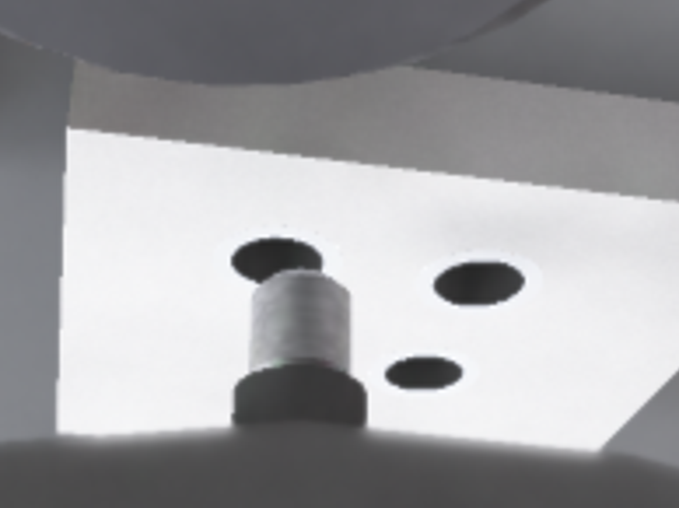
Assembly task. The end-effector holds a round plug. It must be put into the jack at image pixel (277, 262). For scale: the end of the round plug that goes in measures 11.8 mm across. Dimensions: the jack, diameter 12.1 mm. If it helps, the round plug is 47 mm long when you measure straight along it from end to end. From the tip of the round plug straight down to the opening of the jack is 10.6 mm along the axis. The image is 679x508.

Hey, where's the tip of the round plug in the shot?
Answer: [301, 287]
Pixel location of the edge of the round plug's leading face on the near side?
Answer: [302, 268]
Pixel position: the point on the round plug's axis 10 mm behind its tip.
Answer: [300, 363]
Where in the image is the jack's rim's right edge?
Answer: [324, 263]
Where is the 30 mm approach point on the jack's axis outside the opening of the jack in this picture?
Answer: [272, 478]
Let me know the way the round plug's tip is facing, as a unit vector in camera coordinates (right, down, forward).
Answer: [0.02, -0.89, 0.45]
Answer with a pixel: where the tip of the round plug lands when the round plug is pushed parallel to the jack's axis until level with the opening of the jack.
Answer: [302, 211]
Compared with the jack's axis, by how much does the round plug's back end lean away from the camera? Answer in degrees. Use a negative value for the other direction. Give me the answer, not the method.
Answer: 0
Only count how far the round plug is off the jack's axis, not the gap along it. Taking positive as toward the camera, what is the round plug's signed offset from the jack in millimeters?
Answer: +11.7 mm
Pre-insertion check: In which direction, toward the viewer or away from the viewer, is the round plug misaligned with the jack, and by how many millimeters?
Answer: Toward the viewer, 11.7 mm
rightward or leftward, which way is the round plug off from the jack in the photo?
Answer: rightward
